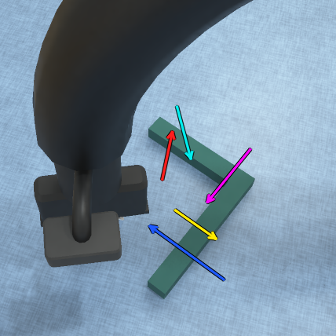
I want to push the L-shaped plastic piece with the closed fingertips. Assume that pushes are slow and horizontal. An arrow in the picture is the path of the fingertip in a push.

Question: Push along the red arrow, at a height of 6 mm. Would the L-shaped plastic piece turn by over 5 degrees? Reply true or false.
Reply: true
